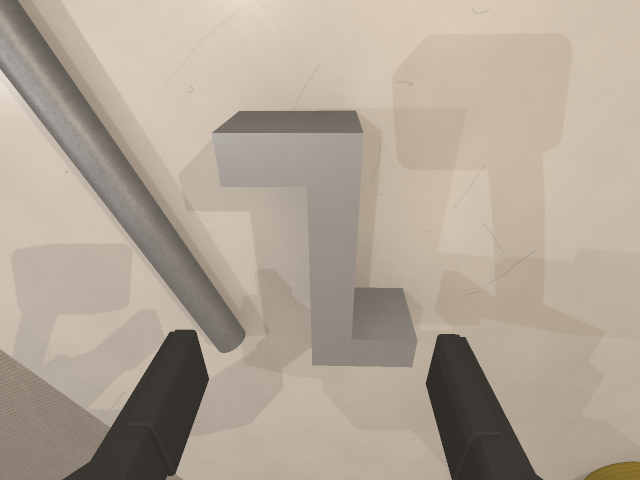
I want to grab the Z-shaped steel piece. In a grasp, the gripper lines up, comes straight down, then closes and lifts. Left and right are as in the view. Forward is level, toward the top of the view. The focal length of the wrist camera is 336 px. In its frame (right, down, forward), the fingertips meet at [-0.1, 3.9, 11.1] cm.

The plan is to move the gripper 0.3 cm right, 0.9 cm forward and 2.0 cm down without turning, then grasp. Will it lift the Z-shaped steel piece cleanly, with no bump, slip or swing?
No
